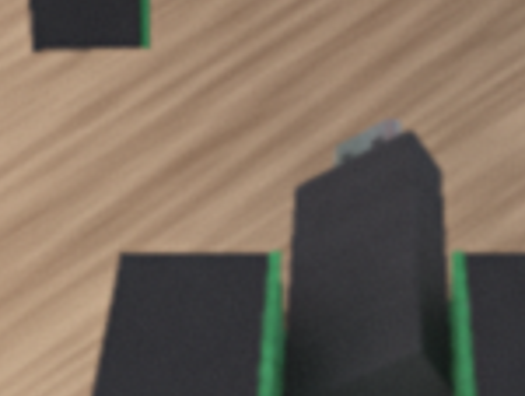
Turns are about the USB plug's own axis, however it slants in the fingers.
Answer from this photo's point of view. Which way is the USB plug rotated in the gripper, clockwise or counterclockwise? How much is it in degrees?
31.5 degrees counterclockwise
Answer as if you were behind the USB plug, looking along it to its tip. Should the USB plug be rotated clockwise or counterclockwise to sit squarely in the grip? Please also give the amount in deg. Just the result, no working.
31.5 degrees clockwise
